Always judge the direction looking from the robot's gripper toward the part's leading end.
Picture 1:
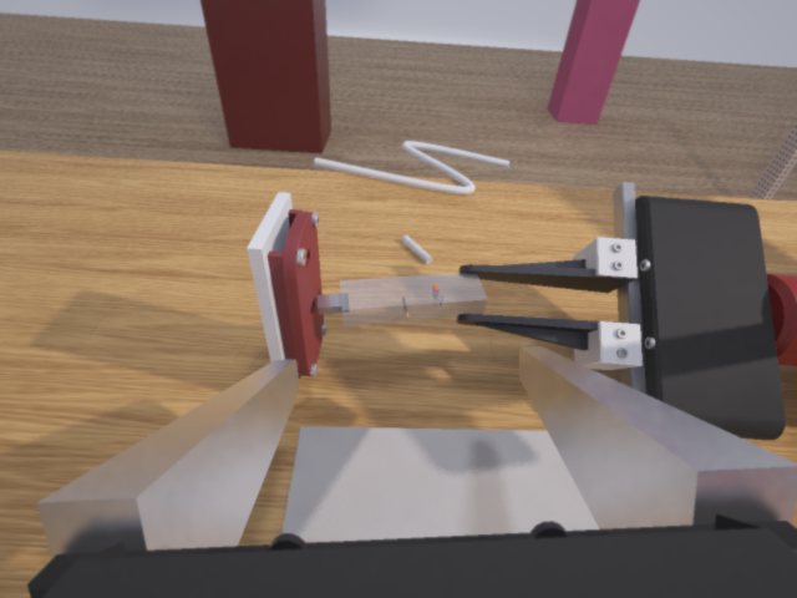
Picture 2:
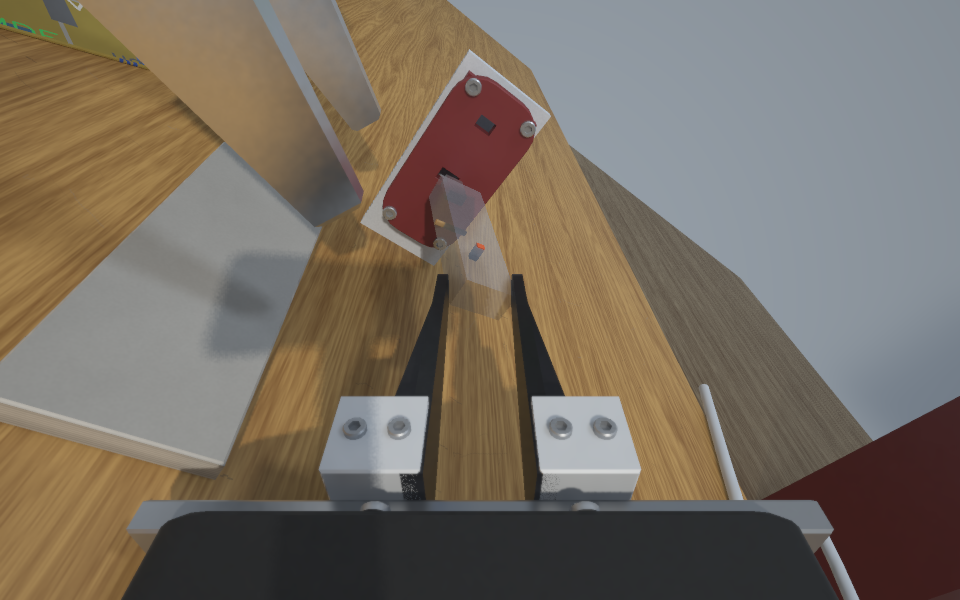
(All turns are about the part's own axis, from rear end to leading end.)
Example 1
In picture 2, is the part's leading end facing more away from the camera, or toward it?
away
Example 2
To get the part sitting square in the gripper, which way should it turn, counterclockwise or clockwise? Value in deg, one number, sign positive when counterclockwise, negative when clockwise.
31
